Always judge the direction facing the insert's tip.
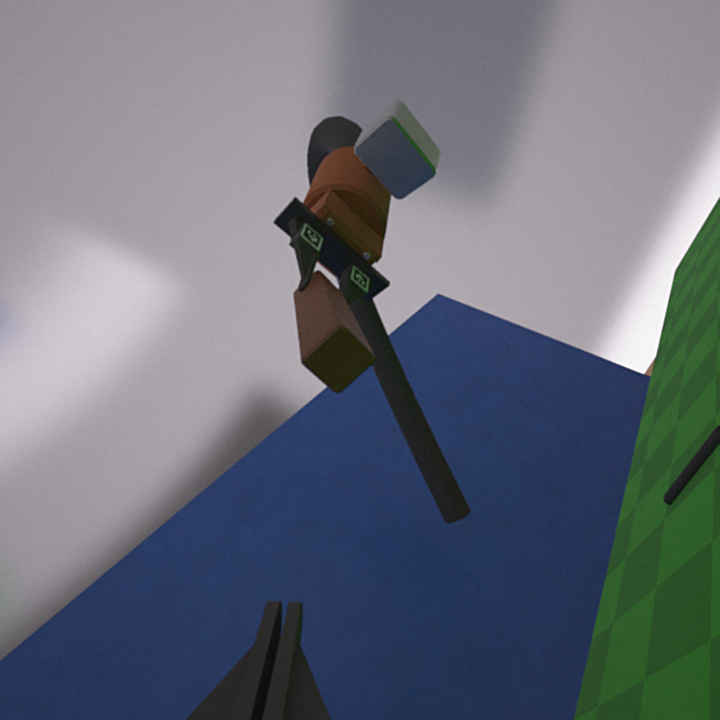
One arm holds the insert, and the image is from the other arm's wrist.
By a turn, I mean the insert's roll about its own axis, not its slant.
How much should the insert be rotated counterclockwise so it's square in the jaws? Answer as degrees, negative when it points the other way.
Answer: 6
